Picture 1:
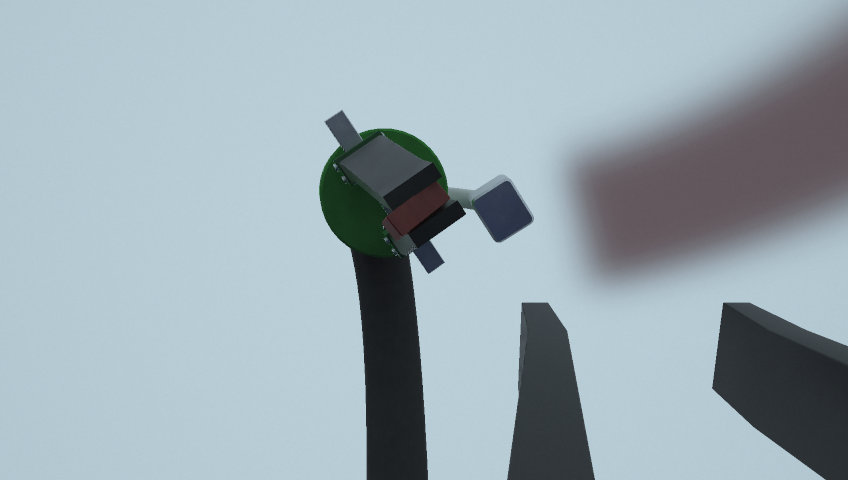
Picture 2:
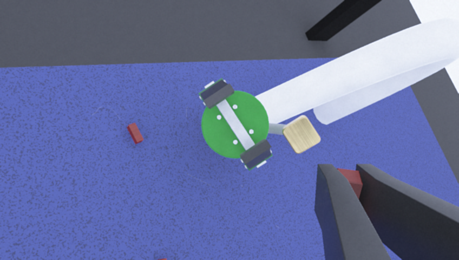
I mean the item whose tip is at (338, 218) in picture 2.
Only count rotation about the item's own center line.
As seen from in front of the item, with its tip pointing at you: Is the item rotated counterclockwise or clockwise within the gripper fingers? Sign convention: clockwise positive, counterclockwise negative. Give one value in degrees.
-14
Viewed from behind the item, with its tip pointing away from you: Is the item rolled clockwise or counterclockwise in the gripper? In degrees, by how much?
14° clockwise
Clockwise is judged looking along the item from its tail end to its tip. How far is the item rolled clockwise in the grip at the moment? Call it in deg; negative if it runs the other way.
14
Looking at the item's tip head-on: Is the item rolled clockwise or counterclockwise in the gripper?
Counterclockwise
